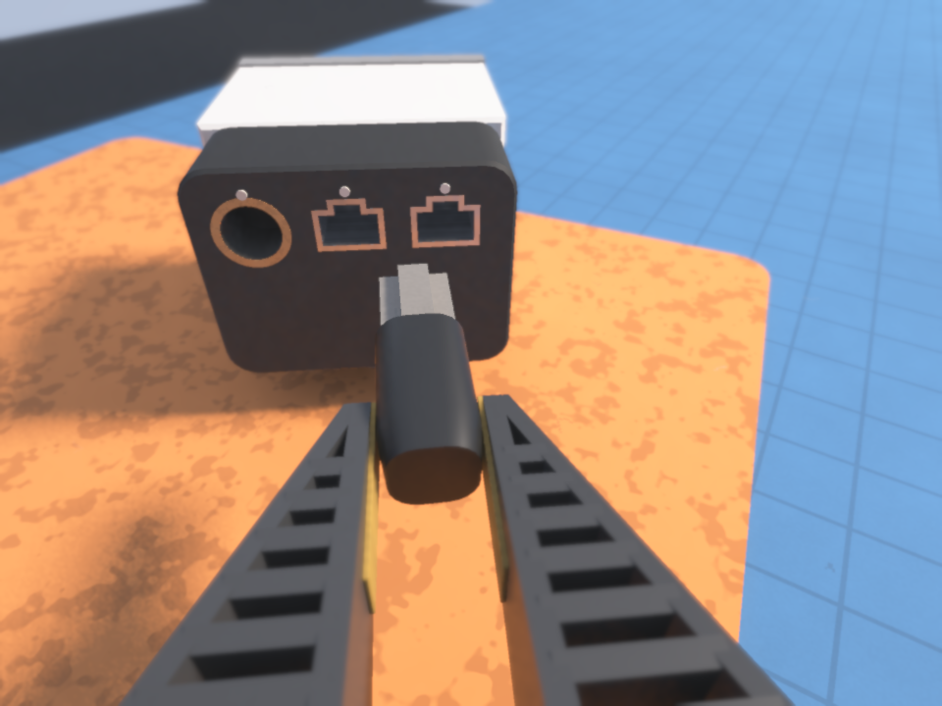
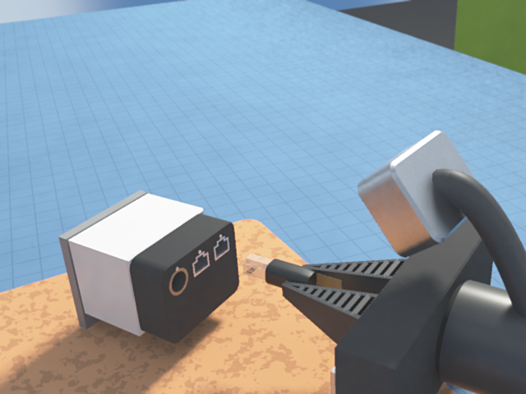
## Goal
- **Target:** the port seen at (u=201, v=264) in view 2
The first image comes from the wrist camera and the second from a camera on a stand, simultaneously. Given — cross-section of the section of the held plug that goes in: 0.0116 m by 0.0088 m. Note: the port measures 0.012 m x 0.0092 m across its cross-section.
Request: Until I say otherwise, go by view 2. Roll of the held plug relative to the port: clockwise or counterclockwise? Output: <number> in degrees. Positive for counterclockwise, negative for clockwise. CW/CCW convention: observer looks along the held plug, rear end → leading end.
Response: 0
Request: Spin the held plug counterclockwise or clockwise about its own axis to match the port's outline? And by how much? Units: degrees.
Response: 0 degrees
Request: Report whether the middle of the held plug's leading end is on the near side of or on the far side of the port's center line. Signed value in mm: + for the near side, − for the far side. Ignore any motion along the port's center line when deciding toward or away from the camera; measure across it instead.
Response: -9.5
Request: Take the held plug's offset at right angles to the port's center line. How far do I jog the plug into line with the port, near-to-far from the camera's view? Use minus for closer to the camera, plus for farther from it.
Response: -9.5 mm
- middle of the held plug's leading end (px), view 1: [414, 290]
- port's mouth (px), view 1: [349, 230]
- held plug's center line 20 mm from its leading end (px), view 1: [422, 365]
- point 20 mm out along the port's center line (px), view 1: [343, 282]
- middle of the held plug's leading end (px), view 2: [248, 263]
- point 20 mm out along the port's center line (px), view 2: [228, 273]
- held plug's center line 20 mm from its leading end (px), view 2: [278, 273]
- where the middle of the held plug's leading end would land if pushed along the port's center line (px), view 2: [214, 253]
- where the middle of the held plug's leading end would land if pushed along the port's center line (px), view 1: [411, 225]
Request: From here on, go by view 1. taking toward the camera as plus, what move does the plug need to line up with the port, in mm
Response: -2.3 mm
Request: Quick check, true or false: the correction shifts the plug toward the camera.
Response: False
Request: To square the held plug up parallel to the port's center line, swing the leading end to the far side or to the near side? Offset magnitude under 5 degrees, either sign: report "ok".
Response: ok
